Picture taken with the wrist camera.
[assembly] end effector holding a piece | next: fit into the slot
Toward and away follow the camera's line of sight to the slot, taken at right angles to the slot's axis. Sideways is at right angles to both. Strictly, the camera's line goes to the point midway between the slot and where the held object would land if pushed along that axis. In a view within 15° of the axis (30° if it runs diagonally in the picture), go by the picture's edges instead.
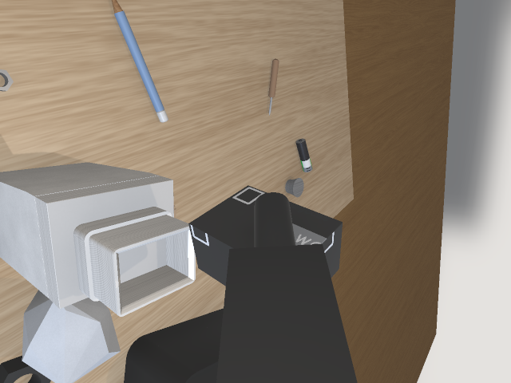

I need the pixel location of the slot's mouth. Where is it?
(159, 268)

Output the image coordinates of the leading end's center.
(223, 225)

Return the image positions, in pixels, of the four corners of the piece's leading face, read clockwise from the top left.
(188, 223), (247, 185), (251, 226), (197, 268)

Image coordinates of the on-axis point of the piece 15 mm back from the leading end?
(247, 237)

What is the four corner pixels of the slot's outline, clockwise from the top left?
(120, 255), (190, 231), (190, 278), (124, 309)

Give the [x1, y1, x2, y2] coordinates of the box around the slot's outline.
[120, 231, 190, 309]

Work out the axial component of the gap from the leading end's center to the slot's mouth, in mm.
24.1 mm

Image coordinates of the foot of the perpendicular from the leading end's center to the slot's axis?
(192, 286)

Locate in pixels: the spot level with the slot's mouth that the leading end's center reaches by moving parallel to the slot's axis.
(189, 212)

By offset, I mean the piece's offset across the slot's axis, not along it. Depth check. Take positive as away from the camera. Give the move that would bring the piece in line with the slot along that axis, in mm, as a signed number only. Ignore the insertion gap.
-1.5

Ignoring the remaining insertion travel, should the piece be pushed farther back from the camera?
No.

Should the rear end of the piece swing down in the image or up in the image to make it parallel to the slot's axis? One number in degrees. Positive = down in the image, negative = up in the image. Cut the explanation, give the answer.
-4.9

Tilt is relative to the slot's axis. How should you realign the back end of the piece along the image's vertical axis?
Tilt it up

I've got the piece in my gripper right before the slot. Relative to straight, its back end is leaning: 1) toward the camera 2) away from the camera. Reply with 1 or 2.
2

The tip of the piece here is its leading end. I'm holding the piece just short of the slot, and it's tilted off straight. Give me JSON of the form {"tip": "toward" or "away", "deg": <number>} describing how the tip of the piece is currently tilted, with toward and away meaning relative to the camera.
{"tip": "toward", "deg": 3.3}

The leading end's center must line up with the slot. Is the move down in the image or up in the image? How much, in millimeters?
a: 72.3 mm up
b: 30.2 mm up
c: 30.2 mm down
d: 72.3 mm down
c

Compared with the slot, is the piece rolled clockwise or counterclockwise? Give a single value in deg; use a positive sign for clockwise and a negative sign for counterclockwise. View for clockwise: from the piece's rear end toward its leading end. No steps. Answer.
-16.7

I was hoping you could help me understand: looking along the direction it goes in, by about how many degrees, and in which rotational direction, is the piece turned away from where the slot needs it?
16.7° counterclockwise
